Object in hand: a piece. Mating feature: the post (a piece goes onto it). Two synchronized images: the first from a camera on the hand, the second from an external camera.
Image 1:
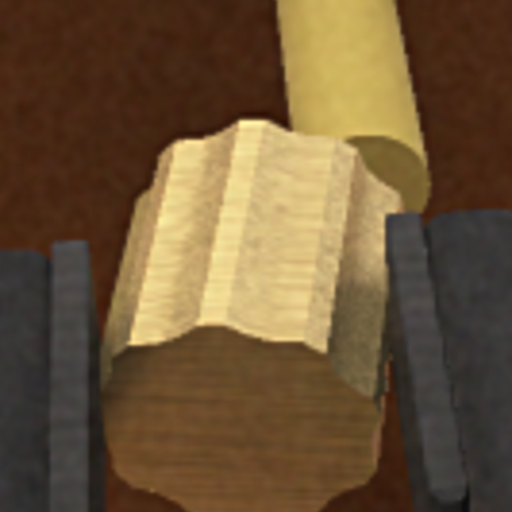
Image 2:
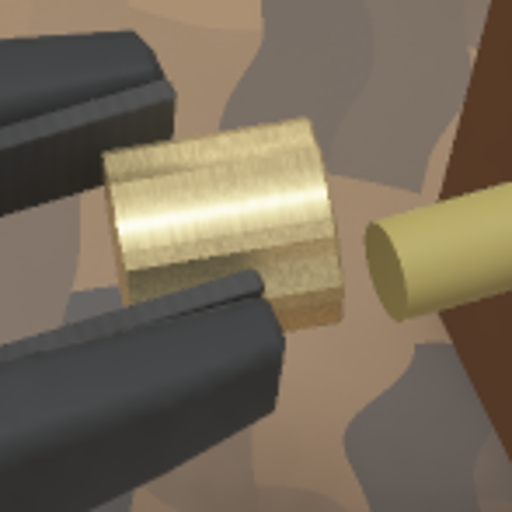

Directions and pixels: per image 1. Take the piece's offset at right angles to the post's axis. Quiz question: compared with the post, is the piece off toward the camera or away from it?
Toward it

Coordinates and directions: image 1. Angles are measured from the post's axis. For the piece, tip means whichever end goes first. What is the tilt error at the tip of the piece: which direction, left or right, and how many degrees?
Right, 11°

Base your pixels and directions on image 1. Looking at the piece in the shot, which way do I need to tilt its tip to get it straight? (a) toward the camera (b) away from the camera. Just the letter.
b

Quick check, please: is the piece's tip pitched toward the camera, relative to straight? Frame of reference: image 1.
Yes

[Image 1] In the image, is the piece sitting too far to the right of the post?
No

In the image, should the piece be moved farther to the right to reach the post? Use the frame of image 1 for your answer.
Yes
